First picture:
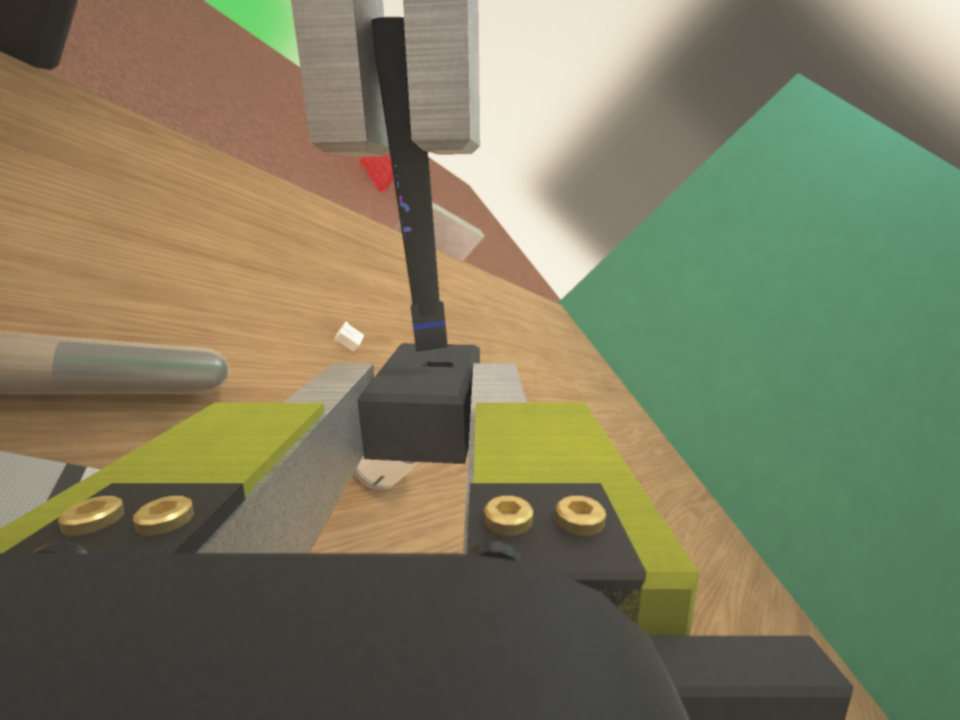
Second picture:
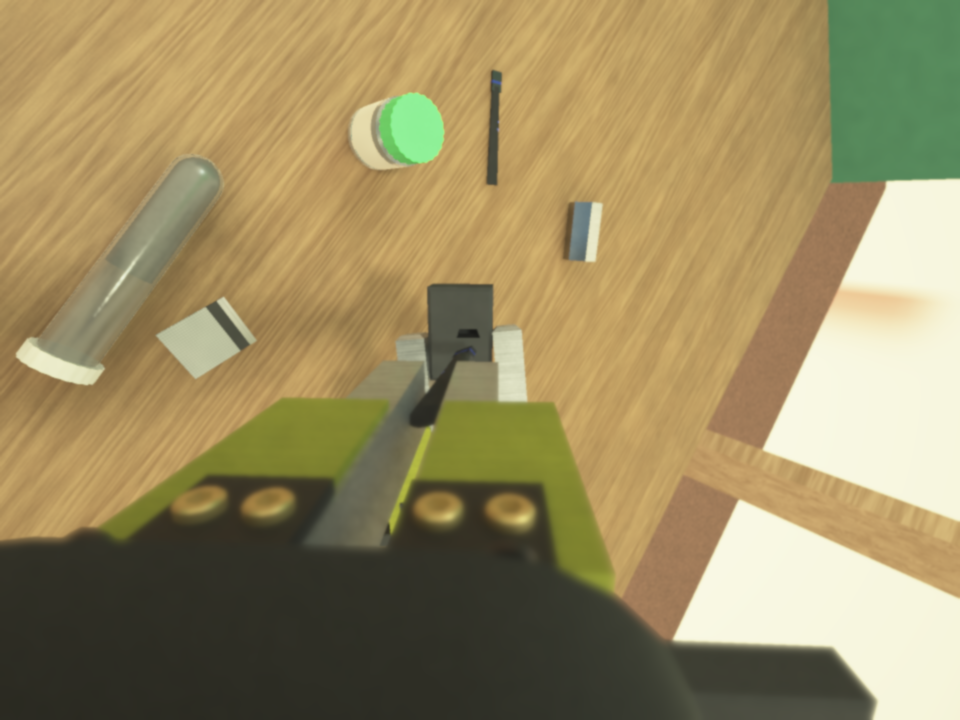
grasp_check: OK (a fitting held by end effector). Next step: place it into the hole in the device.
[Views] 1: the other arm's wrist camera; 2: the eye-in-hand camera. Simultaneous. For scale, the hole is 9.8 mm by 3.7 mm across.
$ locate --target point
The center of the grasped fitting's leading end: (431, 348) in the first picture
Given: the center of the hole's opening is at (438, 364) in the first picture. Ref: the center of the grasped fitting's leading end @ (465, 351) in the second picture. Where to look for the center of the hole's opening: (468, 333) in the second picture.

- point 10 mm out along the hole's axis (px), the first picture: (436, 331)
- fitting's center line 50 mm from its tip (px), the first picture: (407, 140)
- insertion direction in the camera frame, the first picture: [0.01, 0.93, 0.37]
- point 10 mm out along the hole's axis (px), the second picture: (466, 338)
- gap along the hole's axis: 0.71 cm
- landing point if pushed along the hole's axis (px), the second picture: (466, 347)
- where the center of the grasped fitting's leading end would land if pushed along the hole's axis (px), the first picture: (432, 372)
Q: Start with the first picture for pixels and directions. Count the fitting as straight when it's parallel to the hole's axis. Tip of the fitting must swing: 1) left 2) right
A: 1
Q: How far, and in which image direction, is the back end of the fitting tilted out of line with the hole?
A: 2.9° to the left
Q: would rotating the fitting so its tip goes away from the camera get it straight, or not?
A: yes
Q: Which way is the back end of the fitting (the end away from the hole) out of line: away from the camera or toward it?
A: Away from the camera
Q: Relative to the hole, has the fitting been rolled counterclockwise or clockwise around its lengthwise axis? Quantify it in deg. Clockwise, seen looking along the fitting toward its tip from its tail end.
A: counterclockwise, 21.1°
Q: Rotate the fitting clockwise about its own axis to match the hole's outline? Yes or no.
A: yes
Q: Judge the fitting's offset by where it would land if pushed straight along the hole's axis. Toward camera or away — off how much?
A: 5.5 mm toward the camera.
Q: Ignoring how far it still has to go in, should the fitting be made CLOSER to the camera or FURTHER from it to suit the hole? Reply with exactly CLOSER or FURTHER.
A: FURTHER
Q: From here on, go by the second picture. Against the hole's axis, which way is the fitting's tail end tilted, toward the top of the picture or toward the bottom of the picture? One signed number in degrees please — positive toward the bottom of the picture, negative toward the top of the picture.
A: -1.1
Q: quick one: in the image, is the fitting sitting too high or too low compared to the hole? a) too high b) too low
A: b
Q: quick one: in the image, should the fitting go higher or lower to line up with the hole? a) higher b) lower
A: a
